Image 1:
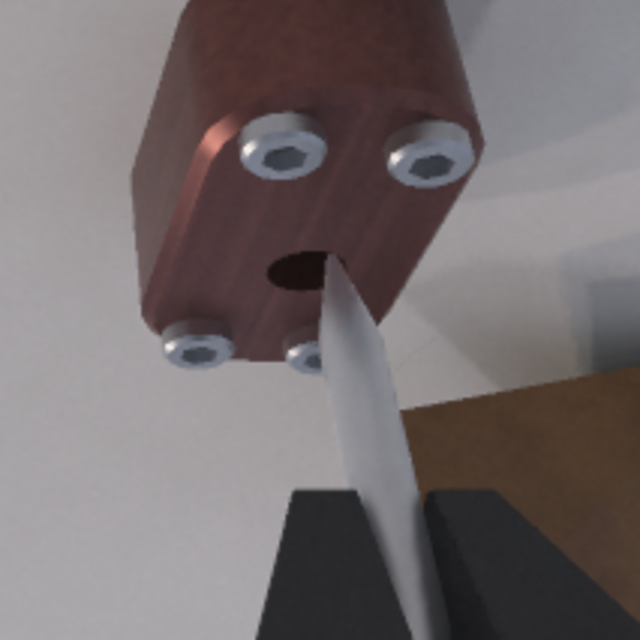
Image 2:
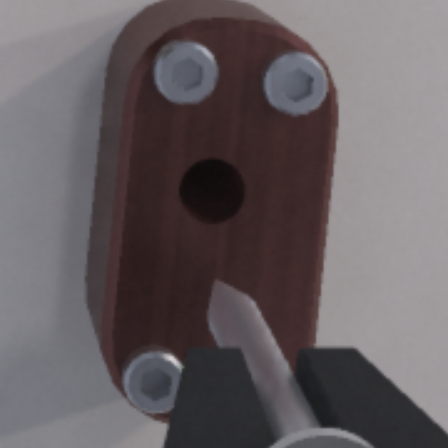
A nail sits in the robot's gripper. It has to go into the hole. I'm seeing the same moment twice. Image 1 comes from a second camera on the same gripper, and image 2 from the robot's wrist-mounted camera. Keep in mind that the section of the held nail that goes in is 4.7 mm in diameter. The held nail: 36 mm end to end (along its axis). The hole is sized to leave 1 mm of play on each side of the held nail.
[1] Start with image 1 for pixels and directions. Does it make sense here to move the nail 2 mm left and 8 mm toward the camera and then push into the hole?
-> No. That move goes the wrong way. Shift the nail 2 mm left and 8 mm away from the camera. Then slide it straight in.
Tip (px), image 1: (331,256)
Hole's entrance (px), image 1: (306,271)
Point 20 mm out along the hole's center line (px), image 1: (349,520)
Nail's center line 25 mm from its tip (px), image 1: (405,597)
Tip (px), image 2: (217,283)
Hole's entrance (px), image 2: (212,191)
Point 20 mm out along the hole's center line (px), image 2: (266,269)
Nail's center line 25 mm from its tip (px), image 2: (284,421)
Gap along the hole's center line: 3 mm
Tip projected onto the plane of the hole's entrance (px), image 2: (210,270)
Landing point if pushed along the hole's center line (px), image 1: (325,220)
